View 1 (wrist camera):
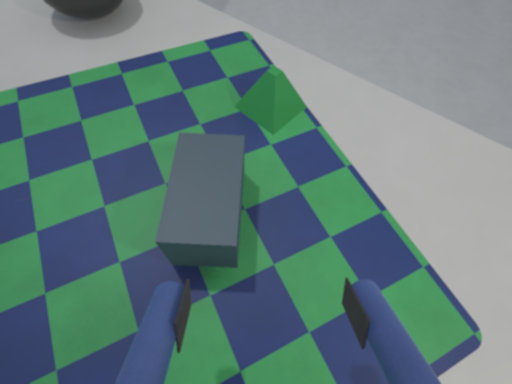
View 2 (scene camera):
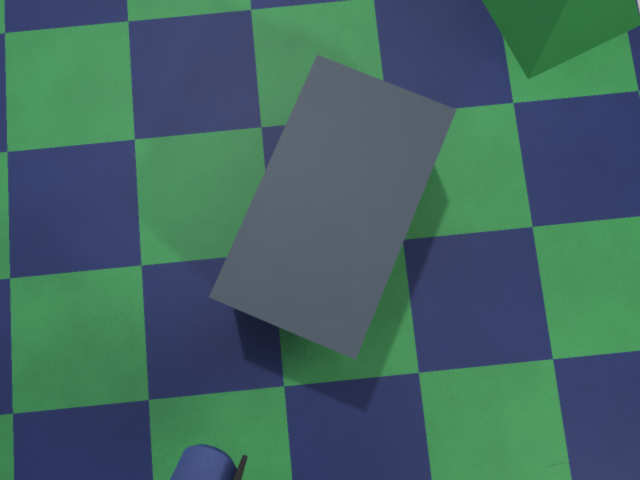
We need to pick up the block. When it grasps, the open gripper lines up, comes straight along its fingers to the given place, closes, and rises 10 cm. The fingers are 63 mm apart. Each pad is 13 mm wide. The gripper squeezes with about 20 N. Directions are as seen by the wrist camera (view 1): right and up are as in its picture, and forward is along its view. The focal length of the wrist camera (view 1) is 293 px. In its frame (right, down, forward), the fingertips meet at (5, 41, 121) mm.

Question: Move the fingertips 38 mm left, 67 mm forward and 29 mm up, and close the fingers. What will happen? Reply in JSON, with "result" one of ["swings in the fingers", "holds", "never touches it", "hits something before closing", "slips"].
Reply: {"result": "holds"}

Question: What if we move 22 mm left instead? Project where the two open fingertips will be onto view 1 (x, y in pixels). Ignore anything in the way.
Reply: (136, 292) and (290, 290)

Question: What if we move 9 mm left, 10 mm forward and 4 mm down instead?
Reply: (175, 294) and (316, 293)
